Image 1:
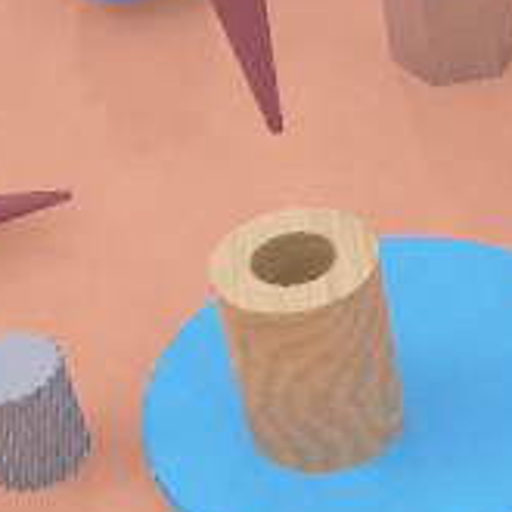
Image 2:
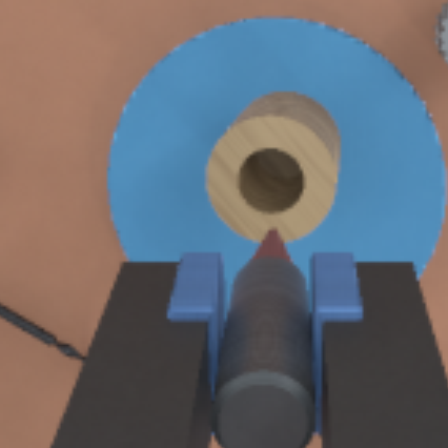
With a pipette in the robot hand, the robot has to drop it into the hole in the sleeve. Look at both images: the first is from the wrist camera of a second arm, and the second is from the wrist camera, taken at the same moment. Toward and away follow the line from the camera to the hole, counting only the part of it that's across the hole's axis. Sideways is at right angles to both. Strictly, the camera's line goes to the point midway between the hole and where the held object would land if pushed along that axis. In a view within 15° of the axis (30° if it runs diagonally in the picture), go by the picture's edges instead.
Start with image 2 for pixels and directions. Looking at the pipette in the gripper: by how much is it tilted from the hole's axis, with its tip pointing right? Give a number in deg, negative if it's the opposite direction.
-4
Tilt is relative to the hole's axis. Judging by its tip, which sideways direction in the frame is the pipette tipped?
Left
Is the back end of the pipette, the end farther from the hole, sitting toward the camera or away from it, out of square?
Toward the camera
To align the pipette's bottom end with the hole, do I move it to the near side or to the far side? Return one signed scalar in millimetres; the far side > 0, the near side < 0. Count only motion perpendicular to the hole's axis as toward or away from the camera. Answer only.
-3.6
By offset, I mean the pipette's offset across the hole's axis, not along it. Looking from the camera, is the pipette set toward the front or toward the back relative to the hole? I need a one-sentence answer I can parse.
It is set toward the back.
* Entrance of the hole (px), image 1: (293, 258)
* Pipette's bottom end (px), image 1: (277, 131)
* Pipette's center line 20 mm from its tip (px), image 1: (241, 9)
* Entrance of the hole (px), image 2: (270, 181)
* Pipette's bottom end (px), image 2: (273, 233)
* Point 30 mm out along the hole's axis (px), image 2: (252, 223)
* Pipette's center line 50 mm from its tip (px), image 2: (267, 341)
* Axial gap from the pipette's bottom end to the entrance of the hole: 19.7 mm
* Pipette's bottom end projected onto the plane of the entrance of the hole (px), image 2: (282, 204)
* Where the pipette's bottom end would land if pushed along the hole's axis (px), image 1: (298, 237)
